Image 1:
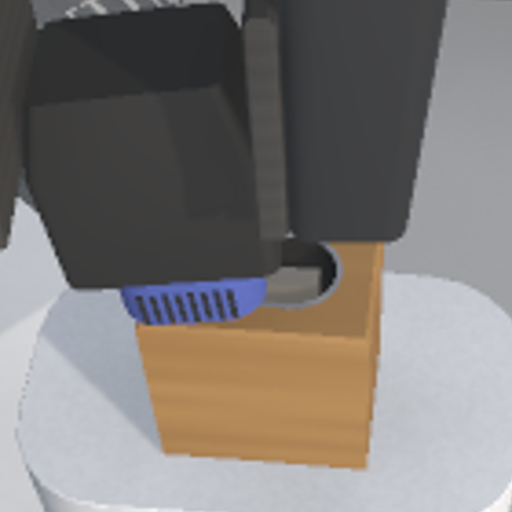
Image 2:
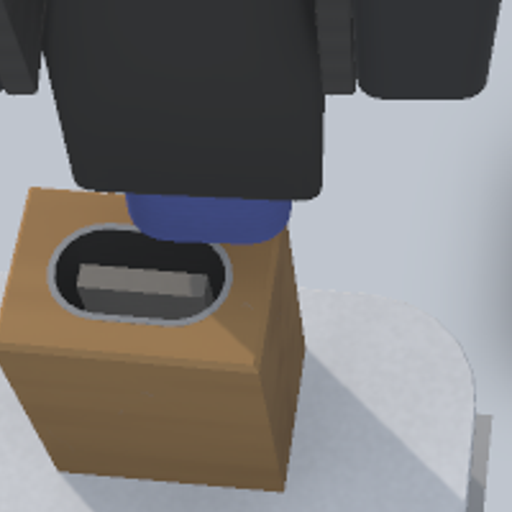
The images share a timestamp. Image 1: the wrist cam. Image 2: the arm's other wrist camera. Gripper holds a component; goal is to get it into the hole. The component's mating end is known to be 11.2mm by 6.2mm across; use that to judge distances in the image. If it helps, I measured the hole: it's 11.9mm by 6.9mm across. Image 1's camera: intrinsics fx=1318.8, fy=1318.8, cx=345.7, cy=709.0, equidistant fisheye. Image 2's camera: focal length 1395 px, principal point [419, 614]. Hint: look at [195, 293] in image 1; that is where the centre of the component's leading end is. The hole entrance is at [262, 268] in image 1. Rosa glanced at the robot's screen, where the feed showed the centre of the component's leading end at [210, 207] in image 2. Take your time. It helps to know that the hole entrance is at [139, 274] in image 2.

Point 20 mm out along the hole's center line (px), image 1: [247, 86]
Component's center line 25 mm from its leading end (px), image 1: [128, 57]
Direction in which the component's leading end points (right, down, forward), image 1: [0.08, 0.33, 0.94]
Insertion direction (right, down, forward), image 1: [0.00, 0.35, 0.94]
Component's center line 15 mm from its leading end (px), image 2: [193, 47]
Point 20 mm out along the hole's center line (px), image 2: [72, 68]
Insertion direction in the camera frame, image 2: [0.00, 0.35, 0.94]
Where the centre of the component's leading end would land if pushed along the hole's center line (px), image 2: [214, 225]
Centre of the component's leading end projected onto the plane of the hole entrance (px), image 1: [197, 308]
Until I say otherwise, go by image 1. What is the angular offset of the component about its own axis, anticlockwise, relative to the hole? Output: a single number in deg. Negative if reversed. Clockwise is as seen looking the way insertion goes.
+6
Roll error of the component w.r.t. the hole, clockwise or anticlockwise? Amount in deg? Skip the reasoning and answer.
Anticlockwise, 6°
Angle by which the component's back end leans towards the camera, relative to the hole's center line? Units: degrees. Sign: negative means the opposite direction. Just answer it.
0
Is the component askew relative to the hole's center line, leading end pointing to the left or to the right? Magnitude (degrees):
Right, 4°
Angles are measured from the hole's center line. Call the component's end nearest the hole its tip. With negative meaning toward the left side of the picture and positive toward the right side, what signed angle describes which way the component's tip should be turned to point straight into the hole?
-4°
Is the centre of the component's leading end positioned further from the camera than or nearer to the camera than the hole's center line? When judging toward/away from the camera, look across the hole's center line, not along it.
Nearer
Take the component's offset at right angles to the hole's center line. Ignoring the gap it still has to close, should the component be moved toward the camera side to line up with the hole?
No
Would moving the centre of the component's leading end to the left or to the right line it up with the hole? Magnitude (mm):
Right, 5.4 mm
